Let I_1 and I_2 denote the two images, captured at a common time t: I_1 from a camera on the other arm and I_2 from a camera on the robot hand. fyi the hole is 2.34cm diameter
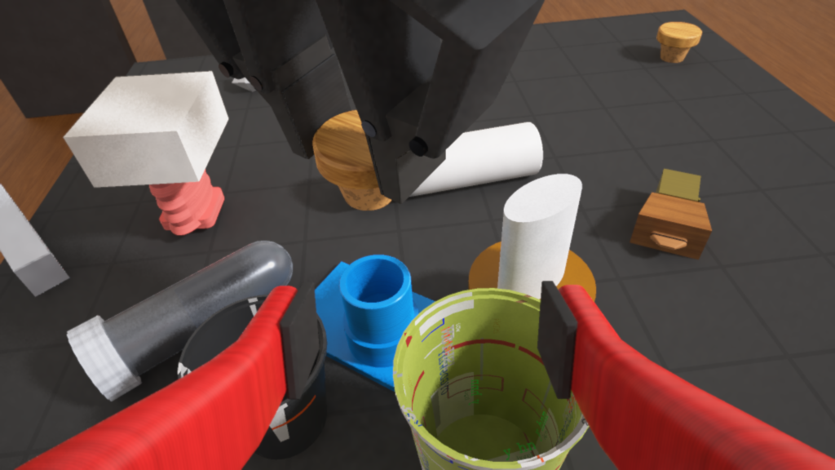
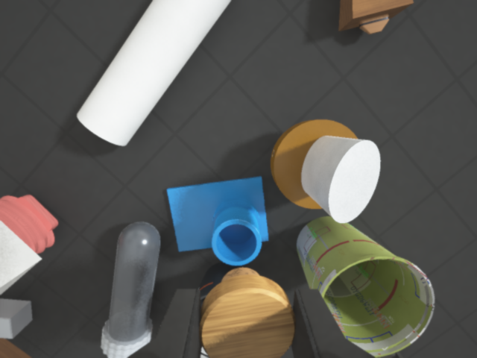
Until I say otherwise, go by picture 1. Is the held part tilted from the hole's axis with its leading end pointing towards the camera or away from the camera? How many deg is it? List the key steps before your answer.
Leading end at (369, 193)
20 mm back along its center line: (364, 145)
If it were straight, that would be at (361, 143)
The difference has a component of 2.3 px towards the camera
At about 1.76 px/mm, that's 2.3 / 1.76 = 1.3 mm
Its rear end leans asin(1.3 / 20) = 4° that way, so its leading end points away from the camera
Answer: away, 4 degrees

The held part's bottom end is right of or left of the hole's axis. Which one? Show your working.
Leading end at (369, 193), hole at (374, 279)
Gap along the axis ≈ 43.8 mm
Pushed straight in, it lands at (382, 278)
Its miss has a component of 7.5 px right
Scale that way ≈ 2.51 px/mm
Offset = 7.5 / 2.51 = 3.0 mm
Answer: right

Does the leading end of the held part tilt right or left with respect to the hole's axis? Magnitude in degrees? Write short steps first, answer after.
Leading end at (369, 193)
20 mm back along its center line: (364, 145)
If it were straight, that would be at (361, 143)
The difference has a component of 2.2 px right
At about 3.19 px/mm, that's 2.2 / 3.19 = 0.7 mm
Its rear end leans asin(0.7 / 20) = 2° that way, so its leading end points left
Answer: left, 2 degrees
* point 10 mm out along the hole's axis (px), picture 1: (371, 262)
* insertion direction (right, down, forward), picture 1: [0.05, 0.72, 0.69]
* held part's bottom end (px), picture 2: (241, 286)
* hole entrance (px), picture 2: (236, 243)
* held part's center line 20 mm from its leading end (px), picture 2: (247, 324)
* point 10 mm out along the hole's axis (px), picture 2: (236, 251)
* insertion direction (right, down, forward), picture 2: [0.00, -0.22, 0.98]
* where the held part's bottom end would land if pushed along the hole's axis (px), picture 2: (239, 239)

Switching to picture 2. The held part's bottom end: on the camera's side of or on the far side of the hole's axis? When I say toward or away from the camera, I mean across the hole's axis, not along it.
camera's side

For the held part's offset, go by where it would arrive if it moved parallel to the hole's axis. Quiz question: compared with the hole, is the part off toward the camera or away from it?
Toward it

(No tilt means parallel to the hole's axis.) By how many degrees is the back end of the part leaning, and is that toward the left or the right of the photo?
4°, toward the right.

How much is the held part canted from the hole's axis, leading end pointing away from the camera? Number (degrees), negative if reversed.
-1
